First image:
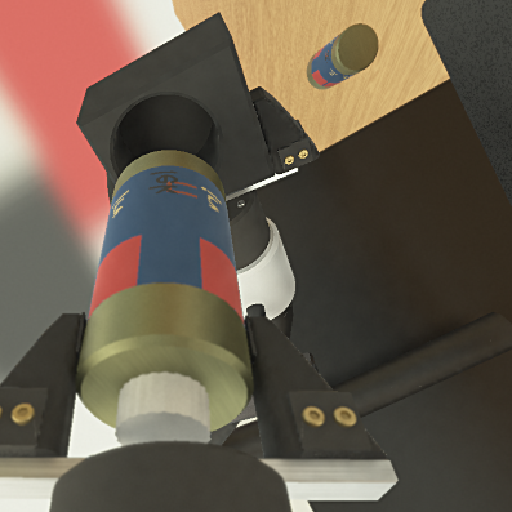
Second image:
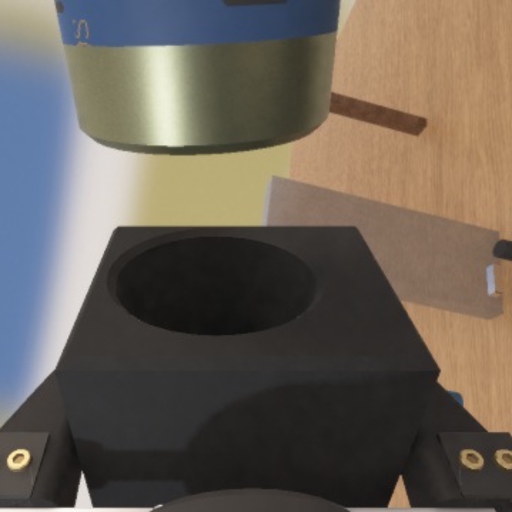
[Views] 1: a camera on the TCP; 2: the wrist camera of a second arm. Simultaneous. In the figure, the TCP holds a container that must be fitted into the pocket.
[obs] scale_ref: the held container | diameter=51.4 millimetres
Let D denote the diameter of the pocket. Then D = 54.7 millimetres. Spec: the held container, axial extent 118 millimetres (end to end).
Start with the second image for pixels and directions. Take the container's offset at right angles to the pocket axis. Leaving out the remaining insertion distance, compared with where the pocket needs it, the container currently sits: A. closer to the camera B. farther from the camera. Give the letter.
A
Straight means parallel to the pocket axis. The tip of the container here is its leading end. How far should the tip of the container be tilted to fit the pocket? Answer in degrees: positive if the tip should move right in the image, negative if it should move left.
-2°
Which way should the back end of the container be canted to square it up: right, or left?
It should be canted right.
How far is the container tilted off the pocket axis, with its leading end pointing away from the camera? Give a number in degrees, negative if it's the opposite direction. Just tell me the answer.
-1
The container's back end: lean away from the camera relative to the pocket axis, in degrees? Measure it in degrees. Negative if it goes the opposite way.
1
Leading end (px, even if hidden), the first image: (168, 202)
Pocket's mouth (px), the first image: (166, 153)
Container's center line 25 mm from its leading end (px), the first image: (168, 234)
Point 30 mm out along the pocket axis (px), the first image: (168, 182)
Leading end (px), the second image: (204, 125)
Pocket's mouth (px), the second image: (216, 271)
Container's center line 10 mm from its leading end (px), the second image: (201, 70)
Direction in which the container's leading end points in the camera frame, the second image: [0.04, 0.80, 0.60]
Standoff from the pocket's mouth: 38 mm
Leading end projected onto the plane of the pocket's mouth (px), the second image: (206, 281)
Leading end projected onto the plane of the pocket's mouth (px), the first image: (166, 164)
